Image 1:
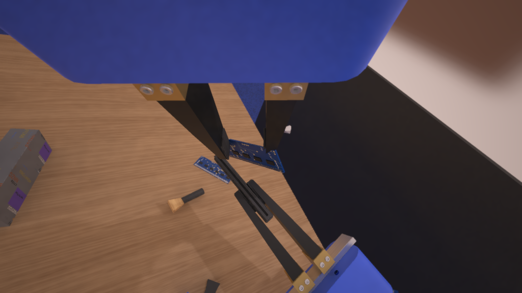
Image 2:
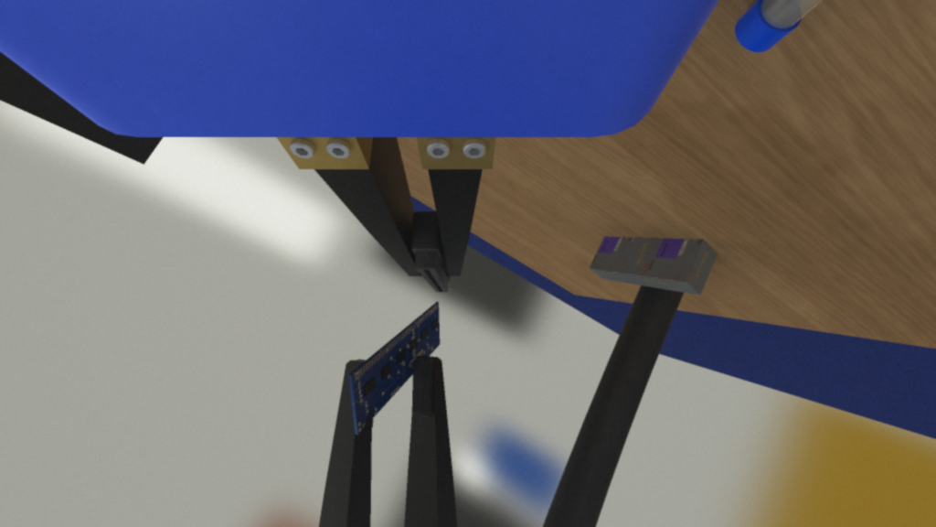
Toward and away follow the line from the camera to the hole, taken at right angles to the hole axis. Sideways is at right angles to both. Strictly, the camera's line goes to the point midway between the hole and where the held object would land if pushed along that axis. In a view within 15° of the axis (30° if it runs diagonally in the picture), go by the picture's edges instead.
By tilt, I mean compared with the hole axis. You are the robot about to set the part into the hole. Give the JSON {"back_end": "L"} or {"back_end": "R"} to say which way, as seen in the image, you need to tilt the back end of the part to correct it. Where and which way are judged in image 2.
{"back_end": "L"}
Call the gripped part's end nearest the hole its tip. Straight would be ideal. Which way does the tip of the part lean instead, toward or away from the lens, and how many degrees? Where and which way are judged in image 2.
Toward the lens, 26.4°
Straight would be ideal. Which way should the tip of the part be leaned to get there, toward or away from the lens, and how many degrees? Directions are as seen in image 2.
Away from the lens, 26.4°
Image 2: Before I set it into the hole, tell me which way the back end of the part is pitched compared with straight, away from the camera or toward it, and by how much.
Away from the camera by 26.4°
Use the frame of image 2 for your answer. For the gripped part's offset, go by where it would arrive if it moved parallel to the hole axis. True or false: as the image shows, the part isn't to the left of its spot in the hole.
False
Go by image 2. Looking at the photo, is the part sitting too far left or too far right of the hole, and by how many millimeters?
Too far left, 17 mm
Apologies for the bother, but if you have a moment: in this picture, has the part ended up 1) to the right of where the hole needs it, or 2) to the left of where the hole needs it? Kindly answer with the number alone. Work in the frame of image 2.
2
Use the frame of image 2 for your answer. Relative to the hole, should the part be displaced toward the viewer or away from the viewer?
Toward the viewer
